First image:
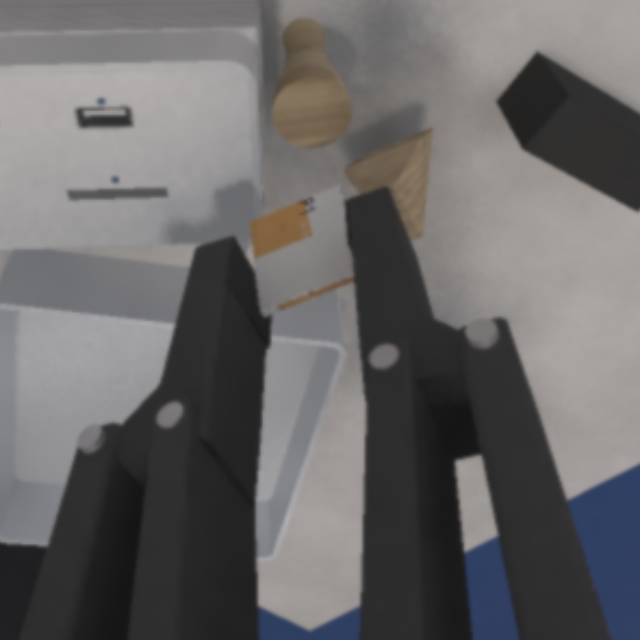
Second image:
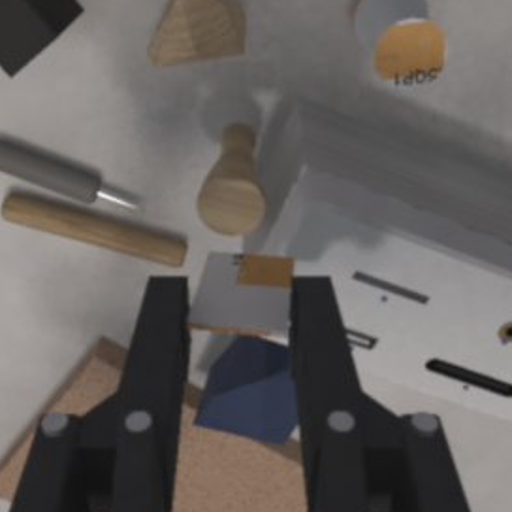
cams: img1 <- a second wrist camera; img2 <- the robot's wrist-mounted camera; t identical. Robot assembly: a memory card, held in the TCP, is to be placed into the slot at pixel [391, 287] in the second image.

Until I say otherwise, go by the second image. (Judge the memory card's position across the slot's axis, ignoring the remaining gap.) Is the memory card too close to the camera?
Yes.
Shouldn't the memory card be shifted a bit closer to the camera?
No
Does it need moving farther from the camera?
Yes.
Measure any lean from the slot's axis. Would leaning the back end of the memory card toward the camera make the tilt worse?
Yes
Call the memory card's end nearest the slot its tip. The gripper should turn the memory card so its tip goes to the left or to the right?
So the tip goes to the left.
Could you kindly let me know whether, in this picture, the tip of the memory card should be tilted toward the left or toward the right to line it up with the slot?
The tip should be tilted toward the left.
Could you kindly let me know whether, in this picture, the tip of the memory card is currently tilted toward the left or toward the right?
The tip is tilted toward the right.
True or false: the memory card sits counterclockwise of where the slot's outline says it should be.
True.
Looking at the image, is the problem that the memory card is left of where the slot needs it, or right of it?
It's left of it.
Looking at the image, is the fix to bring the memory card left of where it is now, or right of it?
The fix is to bring it right.
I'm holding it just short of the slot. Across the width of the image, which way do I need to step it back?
To the right.
